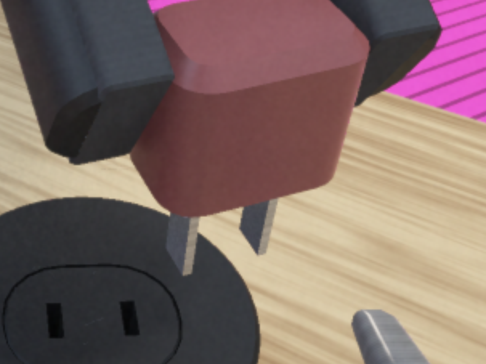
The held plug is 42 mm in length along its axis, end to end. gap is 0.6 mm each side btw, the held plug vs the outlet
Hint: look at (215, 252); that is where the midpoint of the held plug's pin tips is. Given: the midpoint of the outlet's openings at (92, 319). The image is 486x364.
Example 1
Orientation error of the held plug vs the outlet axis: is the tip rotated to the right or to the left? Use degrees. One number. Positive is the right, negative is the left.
4
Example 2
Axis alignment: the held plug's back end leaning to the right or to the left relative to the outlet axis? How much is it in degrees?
Left, 4°
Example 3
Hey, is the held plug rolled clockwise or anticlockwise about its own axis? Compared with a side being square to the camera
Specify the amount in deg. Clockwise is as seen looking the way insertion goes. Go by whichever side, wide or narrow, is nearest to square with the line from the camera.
Anticlockwise, 33°
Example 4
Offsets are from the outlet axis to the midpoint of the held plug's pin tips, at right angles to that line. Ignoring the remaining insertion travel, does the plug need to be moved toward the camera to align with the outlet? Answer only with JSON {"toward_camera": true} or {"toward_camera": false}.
{"toward_camera": true}
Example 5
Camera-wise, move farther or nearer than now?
Nearer
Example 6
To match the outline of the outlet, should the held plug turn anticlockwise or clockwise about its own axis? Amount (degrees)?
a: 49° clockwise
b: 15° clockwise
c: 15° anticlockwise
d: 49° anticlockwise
b
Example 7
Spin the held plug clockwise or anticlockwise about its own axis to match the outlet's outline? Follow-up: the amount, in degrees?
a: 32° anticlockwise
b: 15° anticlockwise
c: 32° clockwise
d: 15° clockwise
d
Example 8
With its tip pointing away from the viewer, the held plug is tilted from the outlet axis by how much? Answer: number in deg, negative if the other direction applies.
-1
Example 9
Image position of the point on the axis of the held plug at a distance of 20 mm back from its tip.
(232, 154)
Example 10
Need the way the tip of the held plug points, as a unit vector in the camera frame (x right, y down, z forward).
[0.00, 0.69, 0.72]
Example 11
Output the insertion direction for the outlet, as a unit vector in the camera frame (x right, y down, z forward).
[-0.05, 0.66, 0.75]
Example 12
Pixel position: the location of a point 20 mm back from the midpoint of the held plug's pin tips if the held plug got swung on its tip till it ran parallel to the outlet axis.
(240, 158)
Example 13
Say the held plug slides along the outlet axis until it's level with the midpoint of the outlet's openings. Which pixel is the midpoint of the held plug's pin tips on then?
(197, 321)
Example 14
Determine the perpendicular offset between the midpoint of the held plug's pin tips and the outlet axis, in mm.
18 mm
